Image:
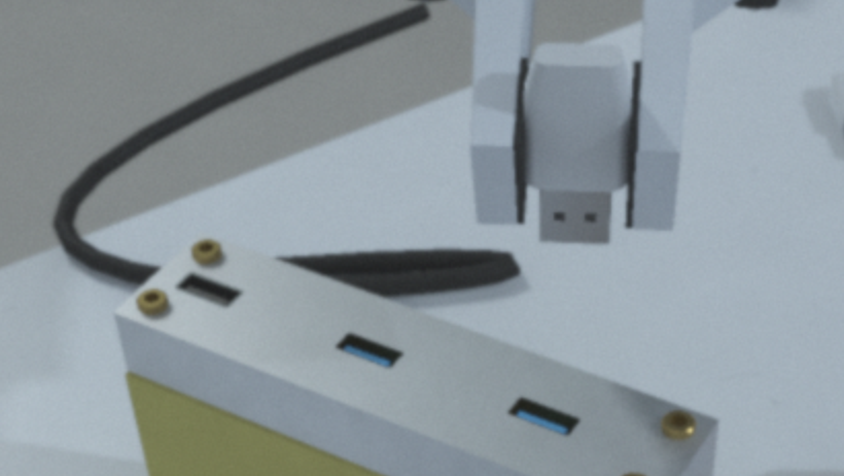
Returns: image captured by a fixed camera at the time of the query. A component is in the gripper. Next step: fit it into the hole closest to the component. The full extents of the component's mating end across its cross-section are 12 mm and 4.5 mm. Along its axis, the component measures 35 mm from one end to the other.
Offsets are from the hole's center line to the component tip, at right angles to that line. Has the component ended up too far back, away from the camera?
Yes
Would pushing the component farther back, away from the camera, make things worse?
Yes
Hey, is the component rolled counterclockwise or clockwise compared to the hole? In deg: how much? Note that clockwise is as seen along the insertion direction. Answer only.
Counterclockwise, 25°
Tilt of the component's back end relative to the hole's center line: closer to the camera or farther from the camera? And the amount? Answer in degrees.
0°
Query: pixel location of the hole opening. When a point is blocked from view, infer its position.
(544, 416)
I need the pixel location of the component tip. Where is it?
(574, 236)
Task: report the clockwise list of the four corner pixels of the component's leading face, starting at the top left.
(540, 226), (610, 229), (609, 245), (538, 242)
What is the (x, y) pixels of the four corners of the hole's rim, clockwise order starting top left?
(520, 396), (581, 419), (568, 436), (506, 413)
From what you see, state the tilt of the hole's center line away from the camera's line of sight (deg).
46°
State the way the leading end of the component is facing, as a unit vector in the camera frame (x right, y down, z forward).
[0.03, 0.69, 0.72]
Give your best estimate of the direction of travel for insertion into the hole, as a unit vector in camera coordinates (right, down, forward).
[0.03, 0.69, 0.72]
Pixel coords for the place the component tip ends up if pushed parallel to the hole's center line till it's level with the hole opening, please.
(571, 378)
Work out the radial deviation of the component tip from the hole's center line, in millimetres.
11.2 mm
